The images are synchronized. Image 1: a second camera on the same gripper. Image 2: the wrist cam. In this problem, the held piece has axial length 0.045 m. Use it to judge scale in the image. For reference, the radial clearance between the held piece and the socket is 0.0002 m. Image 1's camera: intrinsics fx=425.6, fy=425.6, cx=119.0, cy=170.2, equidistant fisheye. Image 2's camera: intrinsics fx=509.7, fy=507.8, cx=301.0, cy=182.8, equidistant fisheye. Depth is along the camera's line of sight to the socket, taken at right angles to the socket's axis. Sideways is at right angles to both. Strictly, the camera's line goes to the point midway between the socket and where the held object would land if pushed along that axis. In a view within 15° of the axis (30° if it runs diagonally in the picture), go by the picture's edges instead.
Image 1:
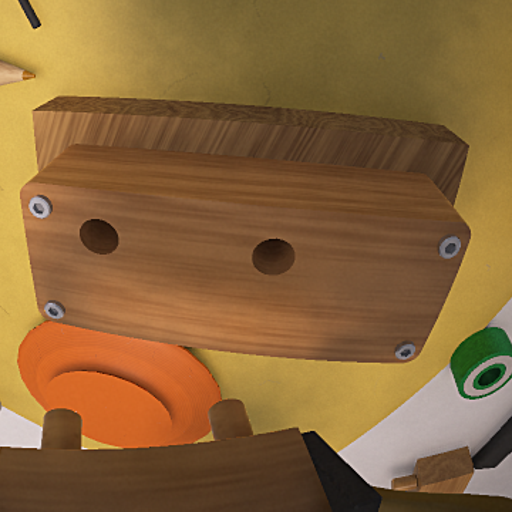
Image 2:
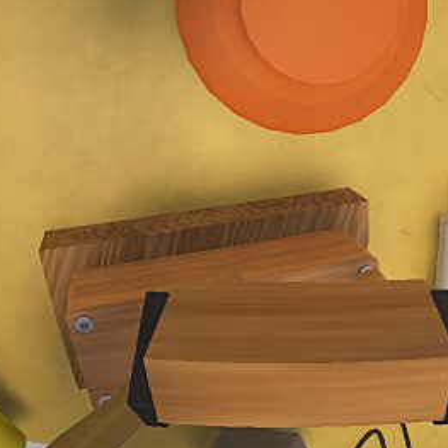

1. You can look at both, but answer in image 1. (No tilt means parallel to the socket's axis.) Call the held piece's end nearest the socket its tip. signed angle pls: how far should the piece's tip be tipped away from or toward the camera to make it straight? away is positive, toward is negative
-5°
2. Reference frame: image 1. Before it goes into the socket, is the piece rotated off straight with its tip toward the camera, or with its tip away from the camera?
It's rotated with its tip away from the camera.
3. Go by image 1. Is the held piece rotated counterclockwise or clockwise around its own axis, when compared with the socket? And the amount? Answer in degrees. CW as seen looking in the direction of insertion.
clockwise, 1°
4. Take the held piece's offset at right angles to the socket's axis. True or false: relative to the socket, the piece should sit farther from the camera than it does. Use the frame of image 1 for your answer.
False
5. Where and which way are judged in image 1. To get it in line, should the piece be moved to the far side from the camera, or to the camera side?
To the camera side, 36.2 mm.
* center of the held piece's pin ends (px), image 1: (145, 415)
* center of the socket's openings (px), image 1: (184, 248)
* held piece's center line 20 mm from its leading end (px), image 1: (154, 489)
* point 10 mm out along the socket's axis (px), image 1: (176, 275)
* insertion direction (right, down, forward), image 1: [0.28, -0.38, 0.88]
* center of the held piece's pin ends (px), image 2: (299, 283)
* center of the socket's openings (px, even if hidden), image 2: (275, 353)
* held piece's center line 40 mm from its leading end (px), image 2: (300, 380)
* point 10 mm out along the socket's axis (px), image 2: (284, 370)
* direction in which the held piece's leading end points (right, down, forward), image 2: [-0.01, -0.33, 0.94]
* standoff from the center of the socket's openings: 18.6 mm
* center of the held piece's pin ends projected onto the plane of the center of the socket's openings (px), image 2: (279, 255)
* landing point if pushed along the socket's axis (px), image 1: (162, 359)
